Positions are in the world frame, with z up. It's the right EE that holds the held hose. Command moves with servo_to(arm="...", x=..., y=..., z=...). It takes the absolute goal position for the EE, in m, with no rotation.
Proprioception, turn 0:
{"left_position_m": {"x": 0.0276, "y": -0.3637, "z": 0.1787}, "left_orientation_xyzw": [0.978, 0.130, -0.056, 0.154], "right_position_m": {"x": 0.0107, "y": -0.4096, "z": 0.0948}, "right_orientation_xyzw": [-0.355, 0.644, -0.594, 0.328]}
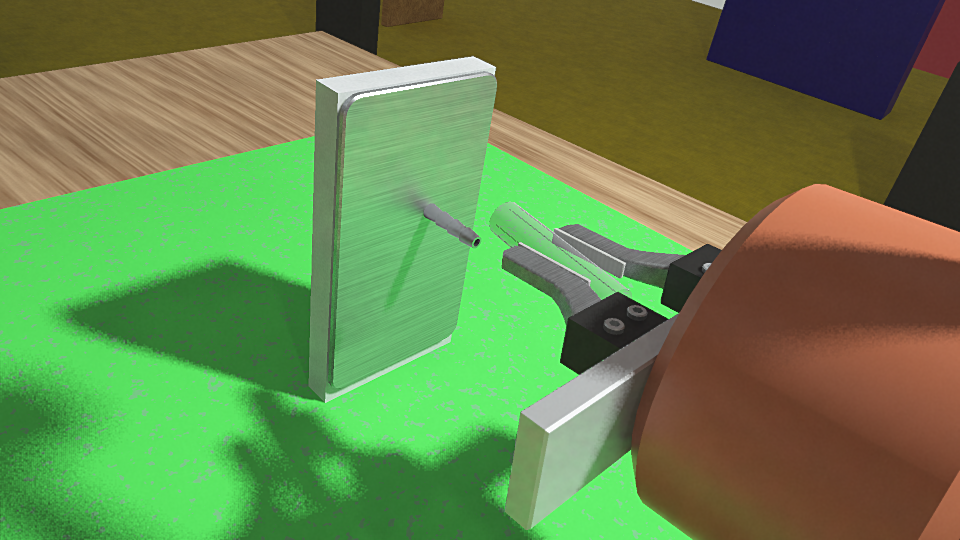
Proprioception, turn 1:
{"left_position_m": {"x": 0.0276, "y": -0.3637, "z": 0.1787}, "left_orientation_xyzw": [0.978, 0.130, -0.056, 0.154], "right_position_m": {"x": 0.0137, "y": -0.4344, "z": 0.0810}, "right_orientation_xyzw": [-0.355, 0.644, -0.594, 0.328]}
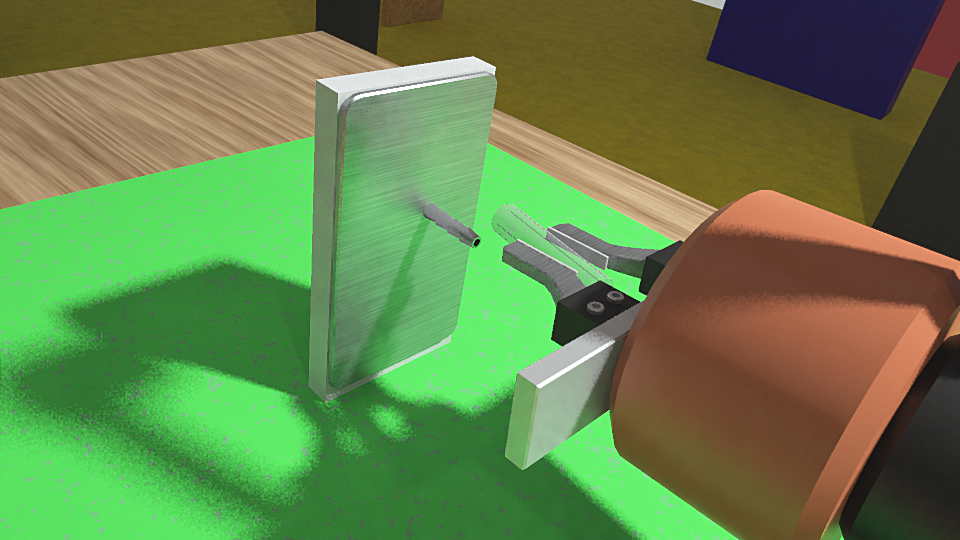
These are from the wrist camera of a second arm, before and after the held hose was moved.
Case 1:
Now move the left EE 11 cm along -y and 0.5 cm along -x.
servo_to(arm="left", x=0.0226, y=-0.4737, z=0.1787)
